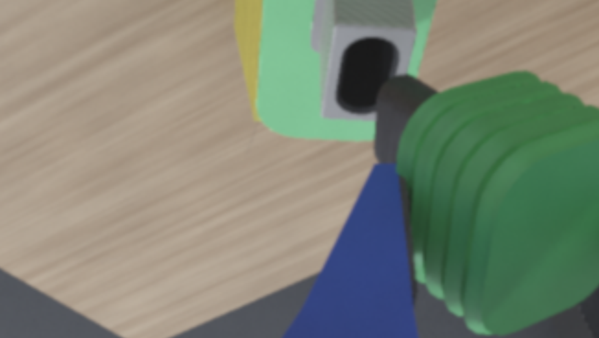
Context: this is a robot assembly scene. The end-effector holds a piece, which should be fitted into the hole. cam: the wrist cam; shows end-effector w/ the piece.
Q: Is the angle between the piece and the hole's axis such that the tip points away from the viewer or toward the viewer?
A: away
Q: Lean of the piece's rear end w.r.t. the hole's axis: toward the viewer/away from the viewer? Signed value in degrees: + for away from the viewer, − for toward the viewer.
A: -14
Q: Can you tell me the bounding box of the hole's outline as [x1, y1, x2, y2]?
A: [340, 40, 394, 111]
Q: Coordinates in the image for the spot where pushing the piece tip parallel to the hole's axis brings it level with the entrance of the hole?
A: (389, 73)
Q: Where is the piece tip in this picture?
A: (394, 119)
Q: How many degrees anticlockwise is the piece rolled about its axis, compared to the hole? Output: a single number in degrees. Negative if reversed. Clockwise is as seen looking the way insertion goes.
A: -1
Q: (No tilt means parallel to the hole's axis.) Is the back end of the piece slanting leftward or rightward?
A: It slants rightward.
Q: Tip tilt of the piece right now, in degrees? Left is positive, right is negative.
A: +32°
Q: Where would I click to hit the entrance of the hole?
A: (366, 77)
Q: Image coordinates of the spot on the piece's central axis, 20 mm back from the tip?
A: (462, 167)
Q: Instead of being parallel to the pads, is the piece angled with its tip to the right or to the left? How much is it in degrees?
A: 30° left
